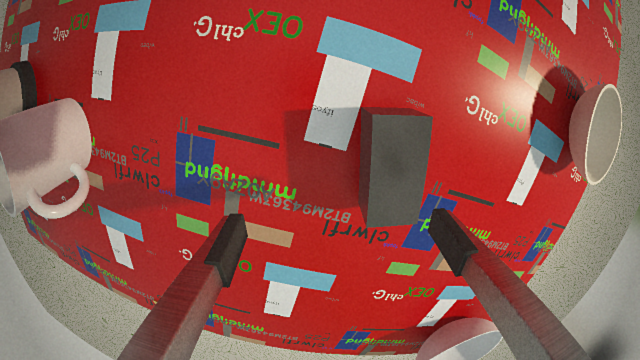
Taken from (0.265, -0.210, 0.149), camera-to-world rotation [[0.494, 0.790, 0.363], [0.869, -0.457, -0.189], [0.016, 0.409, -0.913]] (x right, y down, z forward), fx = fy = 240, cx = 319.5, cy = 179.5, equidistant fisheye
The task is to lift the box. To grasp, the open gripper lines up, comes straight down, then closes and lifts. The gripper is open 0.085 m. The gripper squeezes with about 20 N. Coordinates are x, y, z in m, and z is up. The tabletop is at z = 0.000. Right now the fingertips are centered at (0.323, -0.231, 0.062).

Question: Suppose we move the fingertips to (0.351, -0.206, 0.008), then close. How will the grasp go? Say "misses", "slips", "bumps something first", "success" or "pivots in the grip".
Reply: success

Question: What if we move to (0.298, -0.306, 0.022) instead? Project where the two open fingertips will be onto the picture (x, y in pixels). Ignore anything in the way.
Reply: (164, 205) and (278, 207)

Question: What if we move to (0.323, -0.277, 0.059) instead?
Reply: (187, 252) and (342, 257)

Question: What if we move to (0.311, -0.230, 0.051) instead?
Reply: (238, 192) and (416, 189)

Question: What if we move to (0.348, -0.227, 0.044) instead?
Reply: (287, 235) and (432, 229)

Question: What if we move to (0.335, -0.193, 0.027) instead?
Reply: (329, 177) and (462, 175)

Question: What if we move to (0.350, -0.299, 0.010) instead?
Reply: (218, 245) and (326, 246)

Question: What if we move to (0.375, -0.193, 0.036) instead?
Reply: (362, 235) and (478, 225)

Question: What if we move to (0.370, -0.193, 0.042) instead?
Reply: (359, 235) and (481, 225)
